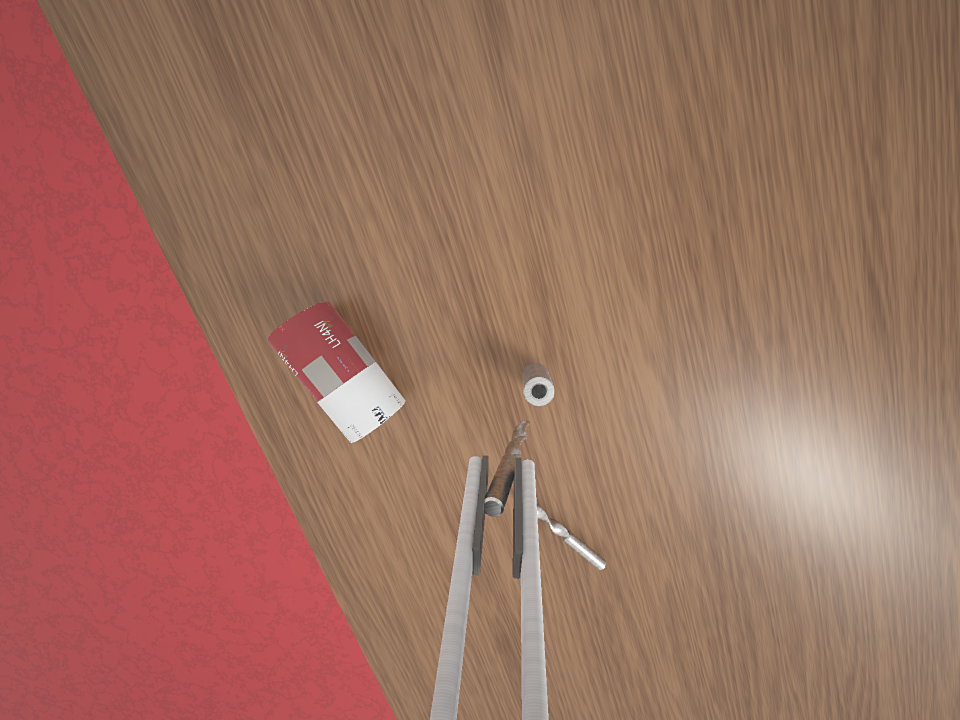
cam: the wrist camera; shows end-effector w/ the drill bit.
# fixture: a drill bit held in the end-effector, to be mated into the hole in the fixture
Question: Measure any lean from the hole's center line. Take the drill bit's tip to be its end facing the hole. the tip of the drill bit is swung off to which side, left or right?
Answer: right
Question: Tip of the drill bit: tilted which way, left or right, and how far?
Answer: 10° to the right
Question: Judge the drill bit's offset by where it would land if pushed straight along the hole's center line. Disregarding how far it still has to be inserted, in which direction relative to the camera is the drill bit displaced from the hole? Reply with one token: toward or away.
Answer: away
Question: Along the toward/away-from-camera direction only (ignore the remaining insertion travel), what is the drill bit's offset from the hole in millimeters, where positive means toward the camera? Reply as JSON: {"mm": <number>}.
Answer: {"mm": -14}
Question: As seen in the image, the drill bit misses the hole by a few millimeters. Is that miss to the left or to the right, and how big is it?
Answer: To the left, 9 mm
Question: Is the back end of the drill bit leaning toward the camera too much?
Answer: Yes
